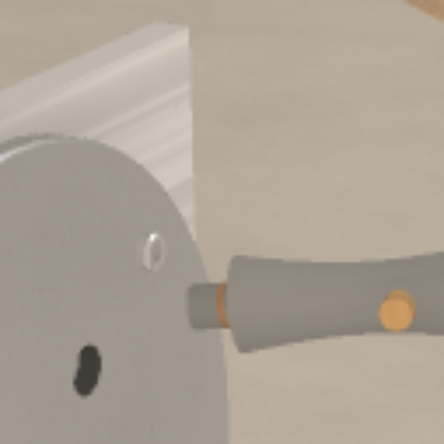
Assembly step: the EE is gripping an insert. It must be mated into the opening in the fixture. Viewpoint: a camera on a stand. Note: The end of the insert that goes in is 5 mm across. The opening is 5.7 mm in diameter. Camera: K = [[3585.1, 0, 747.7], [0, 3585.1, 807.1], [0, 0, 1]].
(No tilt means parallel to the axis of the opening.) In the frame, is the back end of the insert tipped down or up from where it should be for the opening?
up
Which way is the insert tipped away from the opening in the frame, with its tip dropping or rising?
dropping
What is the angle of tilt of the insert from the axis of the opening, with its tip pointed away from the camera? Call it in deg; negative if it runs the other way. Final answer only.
-13
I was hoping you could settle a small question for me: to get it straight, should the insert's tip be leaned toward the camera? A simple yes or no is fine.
No
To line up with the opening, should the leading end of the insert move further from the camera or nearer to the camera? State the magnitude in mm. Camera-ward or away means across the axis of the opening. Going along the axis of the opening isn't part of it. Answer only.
6 mm further
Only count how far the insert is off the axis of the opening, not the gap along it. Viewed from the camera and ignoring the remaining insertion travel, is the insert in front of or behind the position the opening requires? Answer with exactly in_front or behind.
in_front
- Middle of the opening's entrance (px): (87, 370)
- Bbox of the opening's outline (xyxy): [73, 345, 100, 395]
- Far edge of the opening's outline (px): (99, 372)
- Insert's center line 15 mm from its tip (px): (325, 300)
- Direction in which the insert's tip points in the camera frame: [-0.99, 0.03, 0.12]
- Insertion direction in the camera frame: [-0.92, -0.21, 0.32]
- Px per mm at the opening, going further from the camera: 4.5
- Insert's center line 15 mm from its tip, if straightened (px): (313, 330)
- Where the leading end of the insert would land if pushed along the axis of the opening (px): (75, 284)
